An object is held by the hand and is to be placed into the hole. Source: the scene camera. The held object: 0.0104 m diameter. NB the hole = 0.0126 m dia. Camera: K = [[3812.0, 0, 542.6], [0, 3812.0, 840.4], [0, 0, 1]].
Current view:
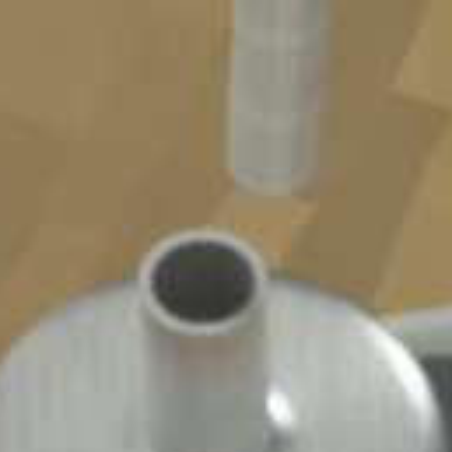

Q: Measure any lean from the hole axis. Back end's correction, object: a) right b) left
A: b

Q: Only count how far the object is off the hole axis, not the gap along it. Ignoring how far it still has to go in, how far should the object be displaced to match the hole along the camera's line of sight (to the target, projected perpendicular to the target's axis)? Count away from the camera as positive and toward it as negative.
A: -5.3 mm

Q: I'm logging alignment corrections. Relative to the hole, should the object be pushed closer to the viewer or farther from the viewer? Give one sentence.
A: It should be pushed closer to the viewer.
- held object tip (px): (271, 160)
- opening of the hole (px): (203, 281)
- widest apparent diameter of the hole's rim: 105 px
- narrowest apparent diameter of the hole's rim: 84 px
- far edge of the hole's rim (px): (202, 239)
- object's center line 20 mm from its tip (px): (278, 45)
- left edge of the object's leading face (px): (226, 159)
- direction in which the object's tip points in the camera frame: [-0.10, 0.49, 0.86]
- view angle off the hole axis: 37°
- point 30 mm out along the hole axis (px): (196, 119)
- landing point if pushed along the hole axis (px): (272, 245)
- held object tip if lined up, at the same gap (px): (199, 197)
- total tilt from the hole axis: 3°
